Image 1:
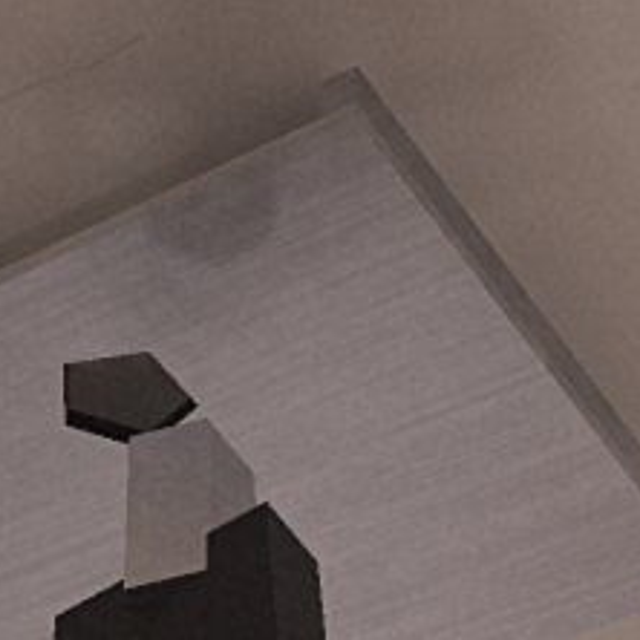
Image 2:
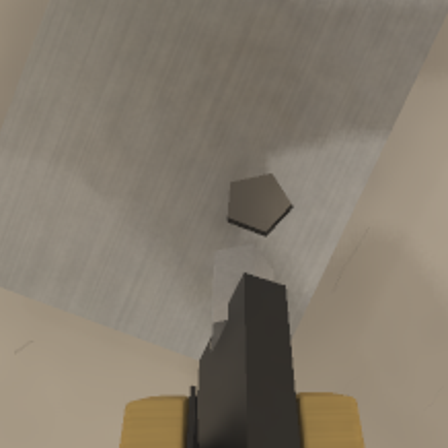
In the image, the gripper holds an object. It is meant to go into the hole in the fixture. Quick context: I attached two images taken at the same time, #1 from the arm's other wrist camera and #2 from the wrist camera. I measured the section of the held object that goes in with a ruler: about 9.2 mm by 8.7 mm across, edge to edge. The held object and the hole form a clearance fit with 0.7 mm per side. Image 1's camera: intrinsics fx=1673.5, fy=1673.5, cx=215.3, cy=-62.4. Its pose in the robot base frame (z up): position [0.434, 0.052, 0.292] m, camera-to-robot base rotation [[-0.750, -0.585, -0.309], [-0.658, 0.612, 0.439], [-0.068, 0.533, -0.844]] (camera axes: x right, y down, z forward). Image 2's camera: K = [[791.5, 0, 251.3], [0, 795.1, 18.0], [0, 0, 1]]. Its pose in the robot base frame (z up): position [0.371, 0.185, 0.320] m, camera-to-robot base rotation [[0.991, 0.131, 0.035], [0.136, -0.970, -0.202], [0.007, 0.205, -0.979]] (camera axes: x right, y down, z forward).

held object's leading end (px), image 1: (184, 468)
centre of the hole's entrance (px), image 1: (124, 400)
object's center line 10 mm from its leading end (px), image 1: (185, 574)
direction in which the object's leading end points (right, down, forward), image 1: [-0.02, -0.39, 0.92]
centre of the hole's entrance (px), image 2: (257, 204)
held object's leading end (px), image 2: (240, 266)
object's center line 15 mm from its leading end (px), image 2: (241, 345)
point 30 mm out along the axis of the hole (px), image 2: (261, 314)
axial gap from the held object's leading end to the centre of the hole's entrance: 8.8 mm
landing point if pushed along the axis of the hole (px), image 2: (241, 238)
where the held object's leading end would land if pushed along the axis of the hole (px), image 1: (194, 373)
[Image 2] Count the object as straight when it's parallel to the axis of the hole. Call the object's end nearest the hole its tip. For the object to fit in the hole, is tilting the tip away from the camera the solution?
Yes
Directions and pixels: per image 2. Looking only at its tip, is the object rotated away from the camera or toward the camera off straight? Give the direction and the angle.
Toward the camera, 10.9°
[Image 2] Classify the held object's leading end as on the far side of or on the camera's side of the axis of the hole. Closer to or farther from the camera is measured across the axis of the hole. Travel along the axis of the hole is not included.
far side
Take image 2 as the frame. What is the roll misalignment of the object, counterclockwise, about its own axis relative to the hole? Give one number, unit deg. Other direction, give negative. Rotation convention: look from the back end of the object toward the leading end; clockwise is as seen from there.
0.5
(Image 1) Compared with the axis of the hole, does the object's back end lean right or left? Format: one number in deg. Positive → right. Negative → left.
4.1
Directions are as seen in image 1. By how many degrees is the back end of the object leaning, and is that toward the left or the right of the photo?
4.1°, toward the right.
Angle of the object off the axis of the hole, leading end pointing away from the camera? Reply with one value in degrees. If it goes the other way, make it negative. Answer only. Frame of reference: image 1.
10.1
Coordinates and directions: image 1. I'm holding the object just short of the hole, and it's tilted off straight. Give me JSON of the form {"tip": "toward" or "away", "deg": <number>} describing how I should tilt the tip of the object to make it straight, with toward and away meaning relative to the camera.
{"tip": "toward", "deg": 10.1}
